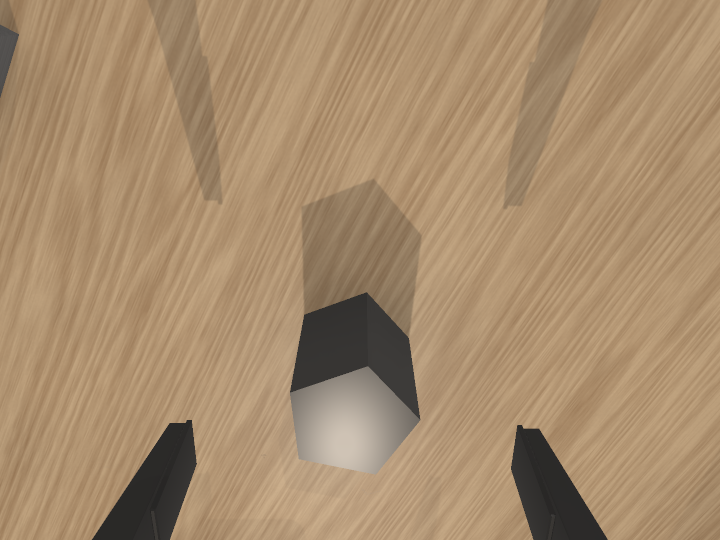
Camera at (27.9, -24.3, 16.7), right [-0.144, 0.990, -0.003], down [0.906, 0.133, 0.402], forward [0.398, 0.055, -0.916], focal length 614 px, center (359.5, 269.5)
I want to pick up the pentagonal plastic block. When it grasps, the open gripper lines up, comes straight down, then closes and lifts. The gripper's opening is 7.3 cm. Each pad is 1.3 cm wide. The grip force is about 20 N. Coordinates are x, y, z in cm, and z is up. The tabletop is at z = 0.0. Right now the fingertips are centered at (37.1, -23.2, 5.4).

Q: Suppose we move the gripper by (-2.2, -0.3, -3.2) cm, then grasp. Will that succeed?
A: No

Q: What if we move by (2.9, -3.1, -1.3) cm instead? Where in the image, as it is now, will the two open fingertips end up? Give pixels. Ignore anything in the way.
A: (83, 485) and (360, 489)

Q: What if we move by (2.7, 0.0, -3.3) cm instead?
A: (218, 441) and (465, 444)

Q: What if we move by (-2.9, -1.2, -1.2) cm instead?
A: (157, 300) and (479, 305)

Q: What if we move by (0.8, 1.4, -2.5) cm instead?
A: (267, 412) and (535, 416)

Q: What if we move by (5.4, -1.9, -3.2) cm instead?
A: (152, 505) and (388, 508)

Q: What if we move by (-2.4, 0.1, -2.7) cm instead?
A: (229, 296) and (516, 301)
